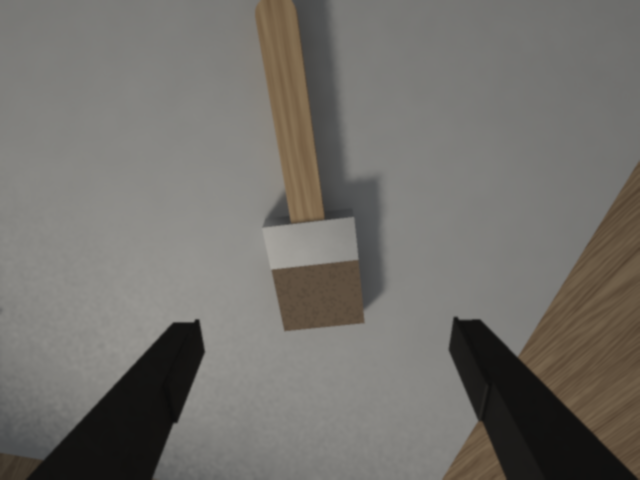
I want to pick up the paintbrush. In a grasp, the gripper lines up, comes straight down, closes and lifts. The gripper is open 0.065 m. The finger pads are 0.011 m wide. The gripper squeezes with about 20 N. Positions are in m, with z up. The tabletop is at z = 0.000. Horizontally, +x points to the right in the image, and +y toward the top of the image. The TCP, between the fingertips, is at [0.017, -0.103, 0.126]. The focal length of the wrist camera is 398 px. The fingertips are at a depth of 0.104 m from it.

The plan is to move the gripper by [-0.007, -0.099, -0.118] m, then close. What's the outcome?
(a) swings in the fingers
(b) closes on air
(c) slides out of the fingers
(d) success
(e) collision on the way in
b
